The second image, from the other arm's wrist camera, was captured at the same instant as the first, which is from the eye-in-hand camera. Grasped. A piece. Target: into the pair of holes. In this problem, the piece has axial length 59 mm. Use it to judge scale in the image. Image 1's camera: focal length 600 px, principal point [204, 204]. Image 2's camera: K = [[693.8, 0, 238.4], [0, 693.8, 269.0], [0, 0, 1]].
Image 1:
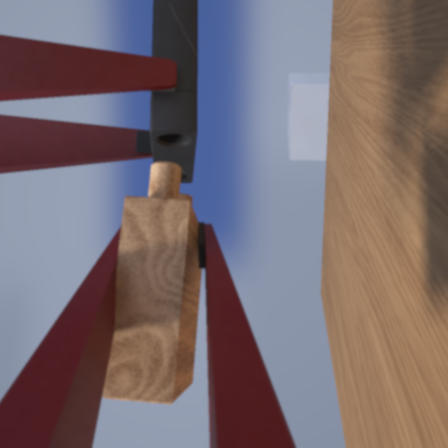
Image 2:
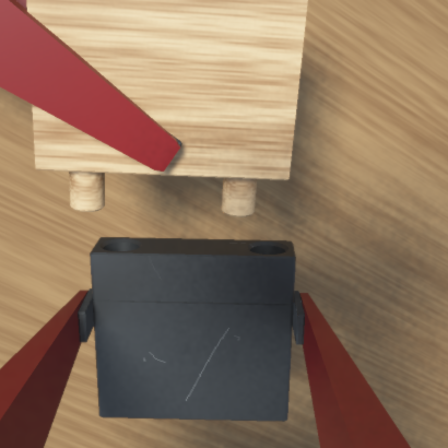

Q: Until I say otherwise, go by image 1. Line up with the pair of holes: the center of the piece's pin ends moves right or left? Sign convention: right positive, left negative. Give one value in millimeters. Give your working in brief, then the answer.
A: Leading end at [174, 181], pair of holes at [173, 160]
Gap along the axis ≈ 9.0 mm
Pushed straight in, it lands at [174, 152]
Its miss has a component of 0.8 px right
Scale that way ≈ 3.29 px/mm
Offset = 0.8 / 3.29 = 0.2 mm
Final answer: -0.2
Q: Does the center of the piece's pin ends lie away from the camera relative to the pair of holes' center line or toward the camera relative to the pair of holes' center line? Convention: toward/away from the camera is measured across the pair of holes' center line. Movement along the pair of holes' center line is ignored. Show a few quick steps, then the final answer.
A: Image 1: leading end at [174, 181], pair of holes at [173, 160]
Image 2: leading end at [163, 209], pair of holes at [194, 246]
Let g be the gap along the axis, d the offset away from image 1's camera, and s the offset to the right in image 1
s ≈ 0.2 mm
In image 1 it looks 6.2 mm out along the axis: 0.95 g + 0.32 d = 6.2
In image 2 it looks -7.4 mm across the axis (right is positive): 1.0 d + 0.07 s = -7.4
Solving: g = 9.0 mm, d = -7.4 mm
Final answer: Toward
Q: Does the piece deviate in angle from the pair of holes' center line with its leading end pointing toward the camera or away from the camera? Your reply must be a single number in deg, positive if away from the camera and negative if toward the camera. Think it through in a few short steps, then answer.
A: If it were straight, the piece would be seen about 73° from end-on
It's seen about 76° from end-on
Its rear end leans 76 - 73 = 3° away from the camera, so its leading end points toward the camera
Final answer: -3
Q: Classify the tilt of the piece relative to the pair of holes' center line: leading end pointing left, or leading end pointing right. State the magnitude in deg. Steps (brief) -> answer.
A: Leading end at [174, 181]
50 mm back along its center line: [158, 356]
If it were straight, that would be at [171, 356]
The difference has a component of 13.9 px left
At about 3.63 px/mm, that's 13.9 / 3.63 = 3.8 mm
Its rear end leans asin(3.8 / 50) = 4° that way, so its leading end points right
Final answer: Right, 4°
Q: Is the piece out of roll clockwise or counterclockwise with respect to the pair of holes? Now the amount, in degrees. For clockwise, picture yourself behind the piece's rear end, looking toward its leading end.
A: Counterclockwise, 6°
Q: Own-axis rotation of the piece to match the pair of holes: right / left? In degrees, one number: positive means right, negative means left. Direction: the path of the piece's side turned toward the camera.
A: 6
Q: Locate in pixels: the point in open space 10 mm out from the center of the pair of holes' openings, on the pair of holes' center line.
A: [173, 191]
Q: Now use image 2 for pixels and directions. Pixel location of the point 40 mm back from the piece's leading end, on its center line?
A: [168, 35]
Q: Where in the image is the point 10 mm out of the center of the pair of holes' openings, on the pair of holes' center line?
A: [194, 206]
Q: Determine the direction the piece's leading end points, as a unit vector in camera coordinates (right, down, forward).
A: [-0.07, 0.91, 0.42]
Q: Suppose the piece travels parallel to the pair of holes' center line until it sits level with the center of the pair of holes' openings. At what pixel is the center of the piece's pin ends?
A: [164, 245]
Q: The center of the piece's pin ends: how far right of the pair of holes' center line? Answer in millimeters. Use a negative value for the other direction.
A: -7.3
